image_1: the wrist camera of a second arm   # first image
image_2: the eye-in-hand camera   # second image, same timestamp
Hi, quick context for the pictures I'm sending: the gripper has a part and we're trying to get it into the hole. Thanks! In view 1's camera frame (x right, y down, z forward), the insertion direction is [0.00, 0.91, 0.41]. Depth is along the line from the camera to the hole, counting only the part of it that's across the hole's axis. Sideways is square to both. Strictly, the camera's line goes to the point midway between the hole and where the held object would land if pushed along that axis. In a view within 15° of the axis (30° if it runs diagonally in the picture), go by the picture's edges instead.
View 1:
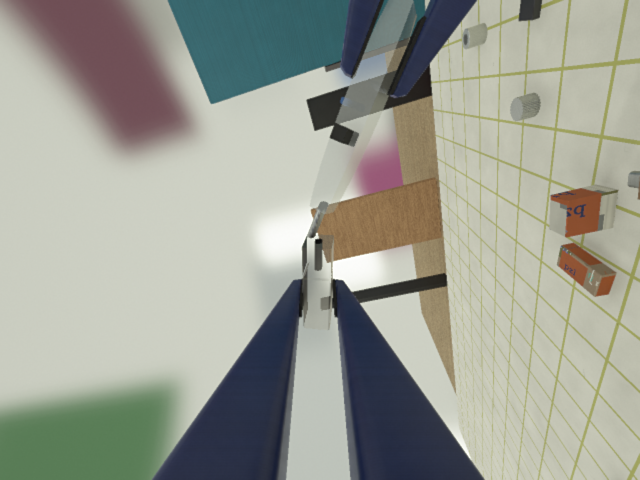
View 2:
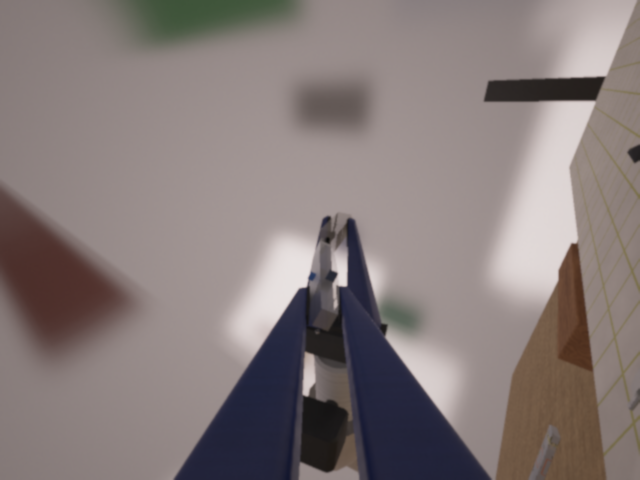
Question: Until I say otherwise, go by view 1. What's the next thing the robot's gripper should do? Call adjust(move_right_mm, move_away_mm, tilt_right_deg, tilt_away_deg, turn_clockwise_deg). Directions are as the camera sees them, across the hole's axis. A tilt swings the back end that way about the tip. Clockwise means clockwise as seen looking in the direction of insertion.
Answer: adjust(3.5, -0.4, -21, 0, -20)
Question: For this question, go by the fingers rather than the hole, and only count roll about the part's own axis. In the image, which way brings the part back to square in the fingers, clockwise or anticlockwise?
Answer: anticlockwise
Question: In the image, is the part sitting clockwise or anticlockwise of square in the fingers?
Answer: clockwise
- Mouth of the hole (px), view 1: (318, 241)
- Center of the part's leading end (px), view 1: (310, 236)
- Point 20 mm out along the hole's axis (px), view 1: (318, 197)
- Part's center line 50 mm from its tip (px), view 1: (356, 123)
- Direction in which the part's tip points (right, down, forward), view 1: [-0.36, 0.85, 0.38]
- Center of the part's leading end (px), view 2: (322, 241)
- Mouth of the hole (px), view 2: (327, 240)
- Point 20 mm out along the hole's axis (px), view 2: (317, 252)
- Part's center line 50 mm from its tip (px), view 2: (323, 275)
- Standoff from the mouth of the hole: 2 mm
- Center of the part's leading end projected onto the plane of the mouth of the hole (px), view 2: (323, 239)
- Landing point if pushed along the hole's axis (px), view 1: (310, 240)
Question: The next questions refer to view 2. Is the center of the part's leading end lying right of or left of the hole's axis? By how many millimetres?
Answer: Left, 3 mm
